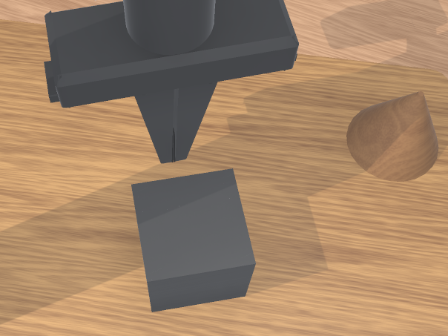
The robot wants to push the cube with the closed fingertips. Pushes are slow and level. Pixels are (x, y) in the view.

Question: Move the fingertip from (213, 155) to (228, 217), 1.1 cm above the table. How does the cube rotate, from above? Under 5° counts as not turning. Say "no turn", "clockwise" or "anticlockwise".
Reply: clockwise
